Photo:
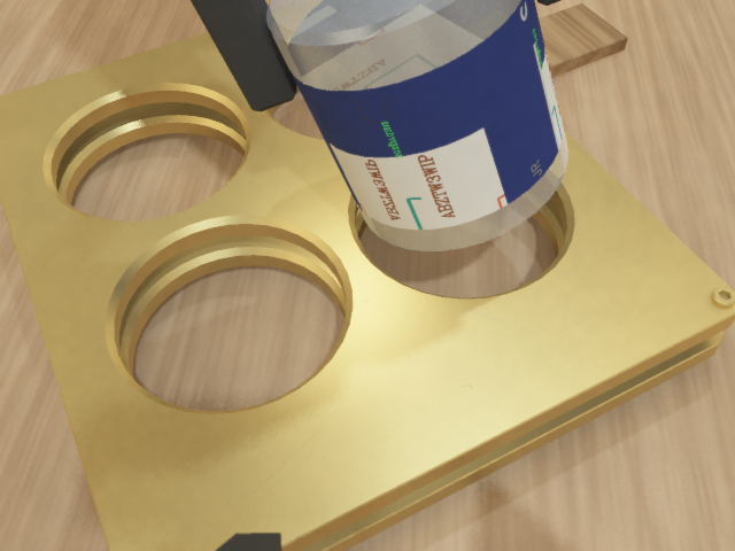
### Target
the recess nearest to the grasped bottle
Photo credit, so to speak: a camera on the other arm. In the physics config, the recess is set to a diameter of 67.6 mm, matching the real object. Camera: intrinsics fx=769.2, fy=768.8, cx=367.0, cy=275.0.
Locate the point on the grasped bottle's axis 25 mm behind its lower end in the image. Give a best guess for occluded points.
(438, 113)
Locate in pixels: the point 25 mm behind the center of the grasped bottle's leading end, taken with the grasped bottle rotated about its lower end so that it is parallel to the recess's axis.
(467, 113)
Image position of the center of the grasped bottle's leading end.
(461, 178)
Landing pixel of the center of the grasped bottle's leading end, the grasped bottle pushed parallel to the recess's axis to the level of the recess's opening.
(459, 205)
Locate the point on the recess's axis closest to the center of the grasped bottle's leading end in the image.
(462, 182)
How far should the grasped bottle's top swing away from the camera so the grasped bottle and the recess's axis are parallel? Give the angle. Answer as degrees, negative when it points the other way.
-2.4
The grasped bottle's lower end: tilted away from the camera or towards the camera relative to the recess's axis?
towards
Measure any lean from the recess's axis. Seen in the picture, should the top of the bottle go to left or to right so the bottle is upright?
right
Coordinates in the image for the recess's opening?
(460, 209)
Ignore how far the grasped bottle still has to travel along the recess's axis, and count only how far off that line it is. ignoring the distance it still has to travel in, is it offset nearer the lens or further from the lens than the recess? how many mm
further from the lens, 2 mm
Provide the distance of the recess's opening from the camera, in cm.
24.7 cm
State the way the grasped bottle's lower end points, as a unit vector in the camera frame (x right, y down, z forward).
[0.35, 0.66, 0.67]
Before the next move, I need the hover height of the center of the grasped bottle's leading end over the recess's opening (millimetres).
12
